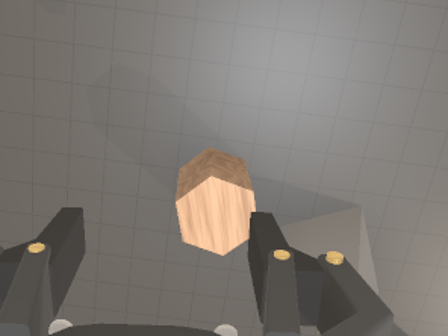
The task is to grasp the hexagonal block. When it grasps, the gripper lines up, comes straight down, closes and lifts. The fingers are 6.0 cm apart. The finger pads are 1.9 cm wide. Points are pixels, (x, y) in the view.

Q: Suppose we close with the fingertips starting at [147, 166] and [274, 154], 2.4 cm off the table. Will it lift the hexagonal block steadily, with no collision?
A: No.
